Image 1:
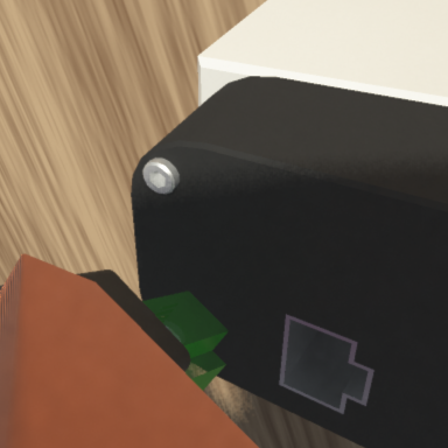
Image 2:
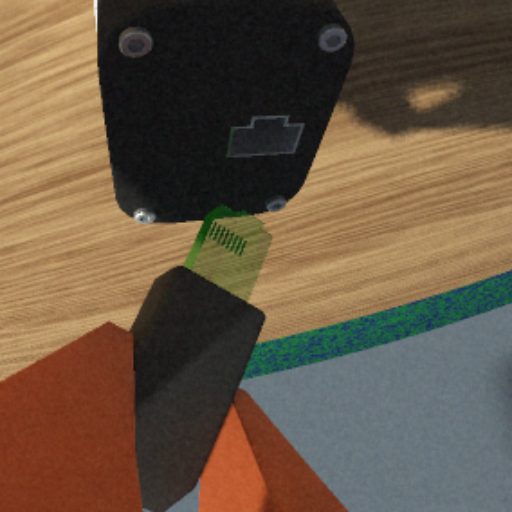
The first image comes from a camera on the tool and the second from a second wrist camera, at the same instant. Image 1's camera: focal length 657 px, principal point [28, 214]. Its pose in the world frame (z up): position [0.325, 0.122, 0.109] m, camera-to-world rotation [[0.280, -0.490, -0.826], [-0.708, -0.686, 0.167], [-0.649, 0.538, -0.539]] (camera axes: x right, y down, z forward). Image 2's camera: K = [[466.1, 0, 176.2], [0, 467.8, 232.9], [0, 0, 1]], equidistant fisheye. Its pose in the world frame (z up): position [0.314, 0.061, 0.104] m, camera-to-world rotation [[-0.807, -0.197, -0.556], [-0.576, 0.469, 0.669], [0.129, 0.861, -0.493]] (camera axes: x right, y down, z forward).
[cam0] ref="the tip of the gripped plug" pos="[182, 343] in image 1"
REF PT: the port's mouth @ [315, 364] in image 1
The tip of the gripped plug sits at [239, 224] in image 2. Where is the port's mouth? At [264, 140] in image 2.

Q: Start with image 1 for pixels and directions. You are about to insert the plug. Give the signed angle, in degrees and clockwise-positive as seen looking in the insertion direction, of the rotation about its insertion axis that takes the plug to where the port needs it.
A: -21°
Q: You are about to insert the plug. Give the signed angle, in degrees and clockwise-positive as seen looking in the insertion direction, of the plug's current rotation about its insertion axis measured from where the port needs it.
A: +21°
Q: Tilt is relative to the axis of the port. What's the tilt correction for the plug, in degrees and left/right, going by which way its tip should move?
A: 14° left
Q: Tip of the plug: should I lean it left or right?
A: Left.
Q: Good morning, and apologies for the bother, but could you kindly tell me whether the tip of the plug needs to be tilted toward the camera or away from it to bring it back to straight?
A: Toward
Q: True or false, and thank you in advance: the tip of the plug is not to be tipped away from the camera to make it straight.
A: True
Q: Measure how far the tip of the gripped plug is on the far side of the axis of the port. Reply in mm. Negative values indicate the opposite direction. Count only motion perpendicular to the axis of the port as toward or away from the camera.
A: -0.1
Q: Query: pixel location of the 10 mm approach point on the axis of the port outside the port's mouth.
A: [278, 423]
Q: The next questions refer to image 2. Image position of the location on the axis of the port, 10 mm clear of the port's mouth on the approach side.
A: [278, 186]
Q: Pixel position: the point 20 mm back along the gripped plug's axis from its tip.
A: [198, 320]
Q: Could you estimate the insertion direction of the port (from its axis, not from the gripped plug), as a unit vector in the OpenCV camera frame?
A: [-0.13, -0.86, 0.49]
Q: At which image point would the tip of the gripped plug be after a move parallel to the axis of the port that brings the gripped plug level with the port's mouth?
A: [230, 185]
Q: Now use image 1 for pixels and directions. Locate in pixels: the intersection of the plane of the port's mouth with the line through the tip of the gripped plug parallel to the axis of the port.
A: [218, 298]
